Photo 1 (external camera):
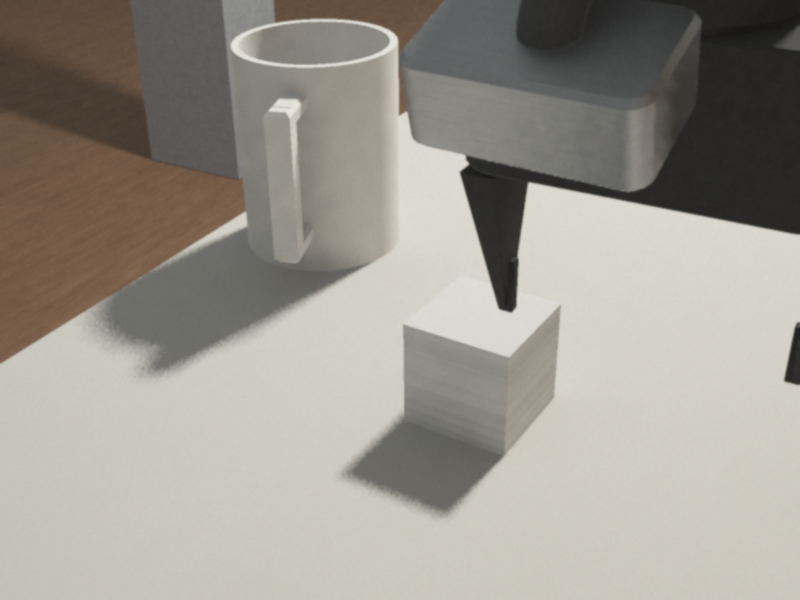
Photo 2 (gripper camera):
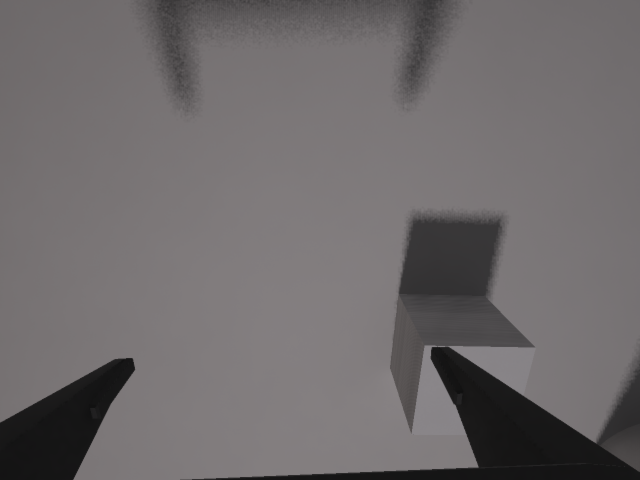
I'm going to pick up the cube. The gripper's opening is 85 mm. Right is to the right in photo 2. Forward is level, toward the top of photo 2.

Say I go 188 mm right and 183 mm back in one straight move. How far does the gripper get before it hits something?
About 176 mm
